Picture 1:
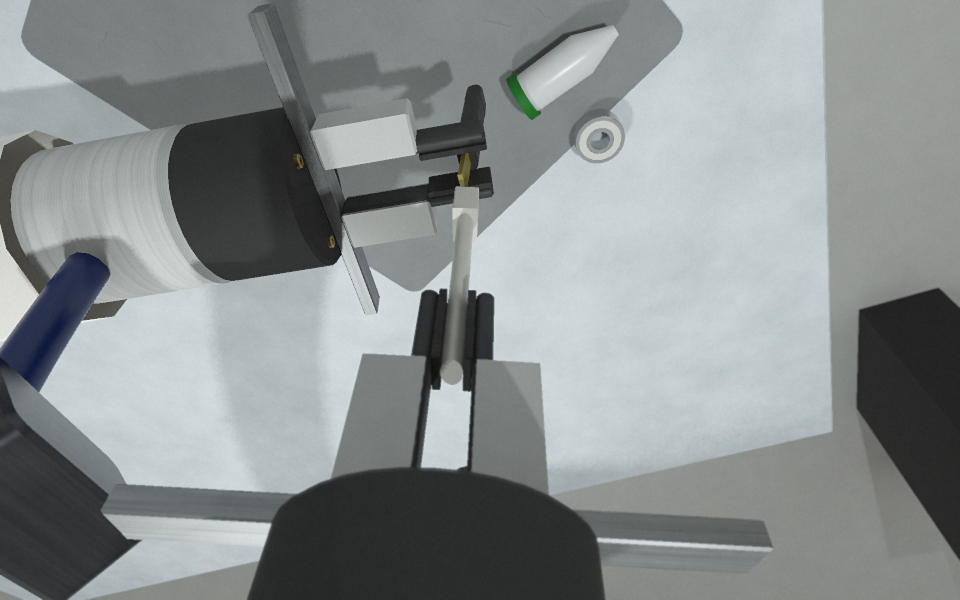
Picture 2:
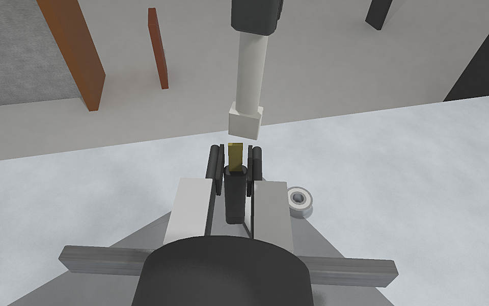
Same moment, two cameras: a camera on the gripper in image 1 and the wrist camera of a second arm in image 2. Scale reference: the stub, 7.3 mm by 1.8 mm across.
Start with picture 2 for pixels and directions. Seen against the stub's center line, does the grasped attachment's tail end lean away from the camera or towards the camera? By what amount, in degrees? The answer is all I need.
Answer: 1° away
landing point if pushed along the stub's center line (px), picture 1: (468, 193)
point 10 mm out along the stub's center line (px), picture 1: (459, 198)
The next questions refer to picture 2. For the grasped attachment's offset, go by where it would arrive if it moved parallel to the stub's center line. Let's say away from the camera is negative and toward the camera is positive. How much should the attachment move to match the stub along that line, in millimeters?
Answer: +1.5 mm
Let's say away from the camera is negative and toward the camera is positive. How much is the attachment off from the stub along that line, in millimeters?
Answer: -1.5 mm
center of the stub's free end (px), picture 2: (235, 144)
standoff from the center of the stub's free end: 7.2 mm
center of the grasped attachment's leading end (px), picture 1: (466, 203)
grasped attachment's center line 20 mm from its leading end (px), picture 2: (247, 97)
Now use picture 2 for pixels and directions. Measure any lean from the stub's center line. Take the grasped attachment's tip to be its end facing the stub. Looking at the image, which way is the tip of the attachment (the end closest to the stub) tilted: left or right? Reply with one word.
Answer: left
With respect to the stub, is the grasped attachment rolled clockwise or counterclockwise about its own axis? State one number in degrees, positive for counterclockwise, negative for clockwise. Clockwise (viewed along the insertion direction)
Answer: -14
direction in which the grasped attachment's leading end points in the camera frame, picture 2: [-0.06, 0.65, 0.76]
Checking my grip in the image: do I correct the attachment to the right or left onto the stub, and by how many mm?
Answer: Left, 4.0 mm
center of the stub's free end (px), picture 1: (462, 183)
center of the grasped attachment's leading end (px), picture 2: (244, 131)
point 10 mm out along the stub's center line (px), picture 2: (235, 129)
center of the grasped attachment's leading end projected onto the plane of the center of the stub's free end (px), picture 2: (243, 142)
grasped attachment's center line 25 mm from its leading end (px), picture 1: (462, 247)
